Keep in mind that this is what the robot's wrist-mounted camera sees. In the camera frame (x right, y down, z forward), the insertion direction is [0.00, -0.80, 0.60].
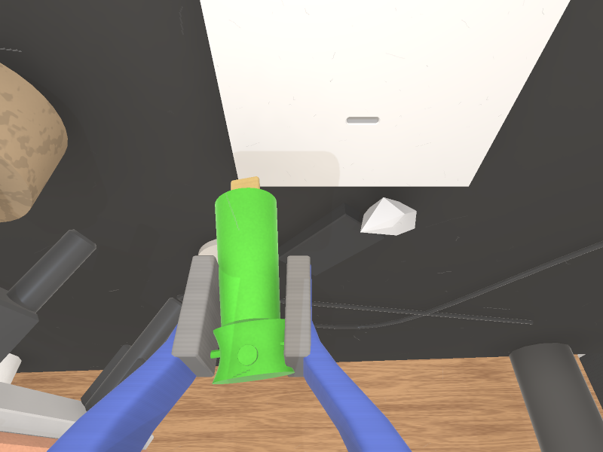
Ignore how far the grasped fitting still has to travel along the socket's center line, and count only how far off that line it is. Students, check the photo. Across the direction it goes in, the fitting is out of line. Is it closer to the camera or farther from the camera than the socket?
Farther

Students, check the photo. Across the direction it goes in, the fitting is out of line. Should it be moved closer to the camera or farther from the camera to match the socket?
Closer

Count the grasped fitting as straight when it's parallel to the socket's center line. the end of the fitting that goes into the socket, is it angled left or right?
left

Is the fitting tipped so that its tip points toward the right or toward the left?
Its tip points toward the left.

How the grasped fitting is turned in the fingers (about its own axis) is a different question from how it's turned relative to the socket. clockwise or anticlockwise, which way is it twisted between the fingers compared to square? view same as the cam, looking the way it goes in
anticlockwise

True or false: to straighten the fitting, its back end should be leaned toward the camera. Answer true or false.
true

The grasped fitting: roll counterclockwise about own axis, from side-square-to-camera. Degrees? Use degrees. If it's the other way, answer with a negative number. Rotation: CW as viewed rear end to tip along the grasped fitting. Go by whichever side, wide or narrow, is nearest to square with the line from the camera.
14

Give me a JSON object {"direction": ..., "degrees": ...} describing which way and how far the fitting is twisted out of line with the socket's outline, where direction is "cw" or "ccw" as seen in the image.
{"direction": "ccw", "degrees": 8}

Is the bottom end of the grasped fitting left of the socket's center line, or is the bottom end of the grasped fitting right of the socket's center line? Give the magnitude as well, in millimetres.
Left, 39.1 mm
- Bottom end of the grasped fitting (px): (245, 180)
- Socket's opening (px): (362, 120)
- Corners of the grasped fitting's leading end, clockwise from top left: (230, 180), (257, 176), (259, 179), (232, 184)
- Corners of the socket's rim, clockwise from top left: (347, 117), (379, 117), (378, 123), (346, 123)
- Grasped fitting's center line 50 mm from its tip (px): (251, 324)
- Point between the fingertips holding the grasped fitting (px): (255, 272)
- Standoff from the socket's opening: 9.8 mm
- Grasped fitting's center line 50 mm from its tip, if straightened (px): (225, 318)
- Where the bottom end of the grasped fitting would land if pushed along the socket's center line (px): (247, 160)
